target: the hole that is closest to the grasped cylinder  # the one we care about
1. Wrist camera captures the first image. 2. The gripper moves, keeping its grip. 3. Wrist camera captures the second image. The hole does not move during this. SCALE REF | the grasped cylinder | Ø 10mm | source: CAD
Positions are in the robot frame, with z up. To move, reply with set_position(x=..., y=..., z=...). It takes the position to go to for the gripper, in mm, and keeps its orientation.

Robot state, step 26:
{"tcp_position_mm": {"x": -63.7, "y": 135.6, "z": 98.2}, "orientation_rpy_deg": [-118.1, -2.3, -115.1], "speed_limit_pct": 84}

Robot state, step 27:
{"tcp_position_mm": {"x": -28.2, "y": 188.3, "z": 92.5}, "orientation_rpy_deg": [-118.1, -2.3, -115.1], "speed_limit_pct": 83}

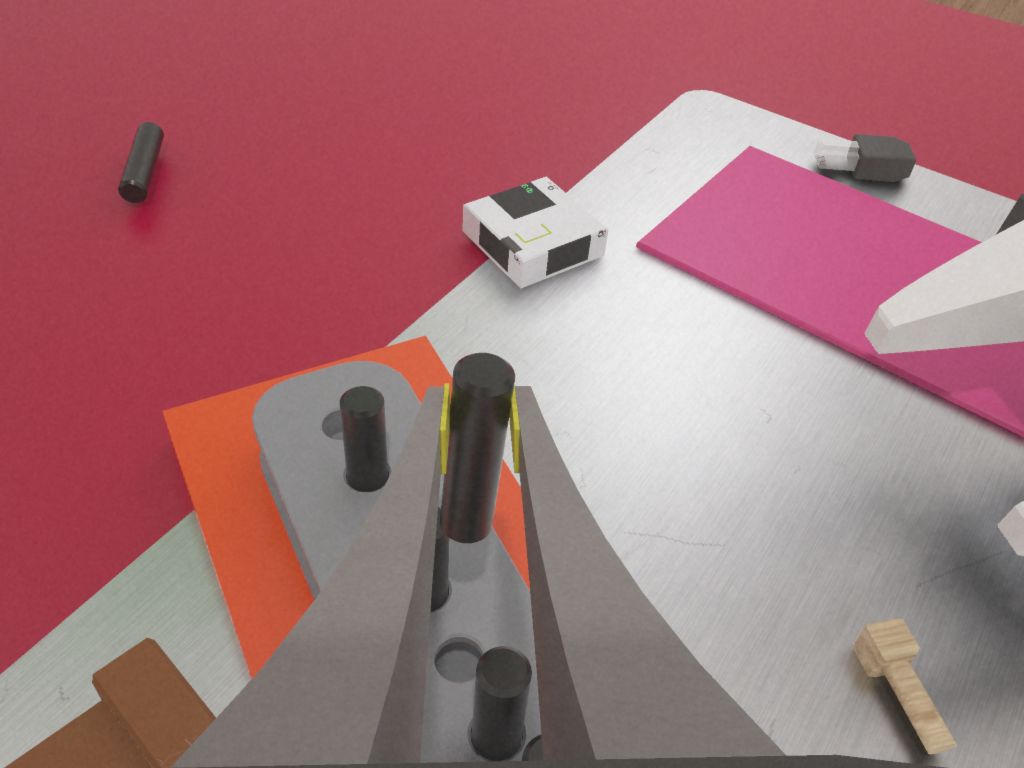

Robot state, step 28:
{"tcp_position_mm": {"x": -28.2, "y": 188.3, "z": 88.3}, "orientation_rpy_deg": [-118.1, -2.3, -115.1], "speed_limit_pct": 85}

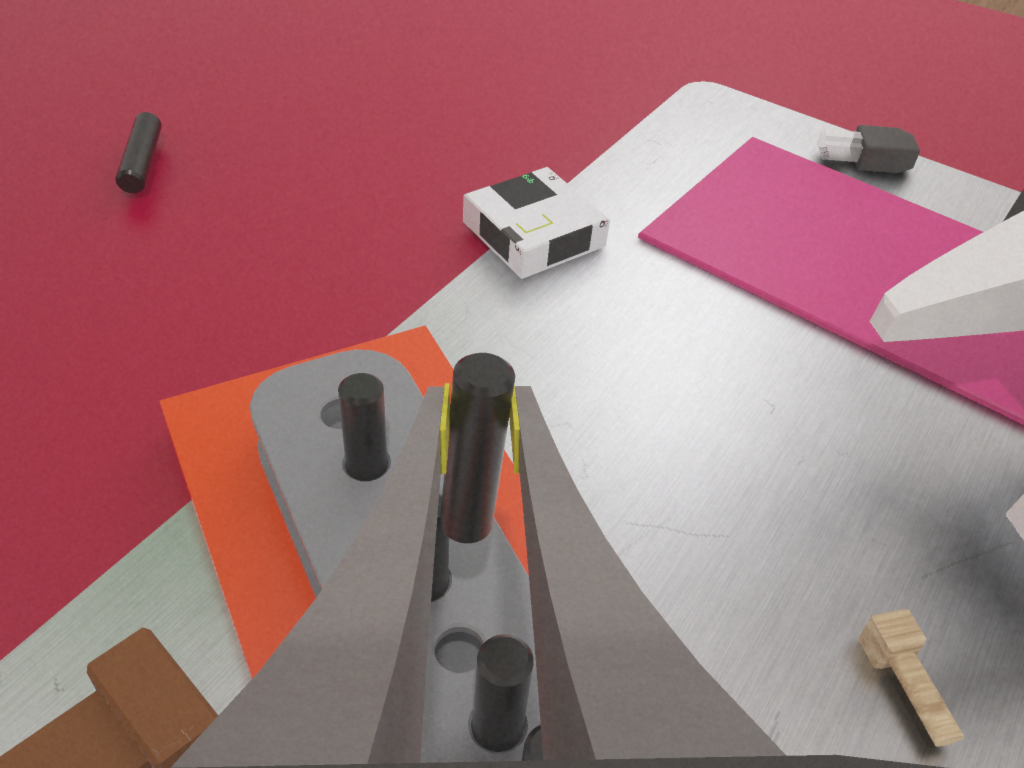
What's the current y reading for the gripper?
188.3

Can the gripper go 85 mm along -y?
set_position(x=-28.2, y=103.3, z=88.3)
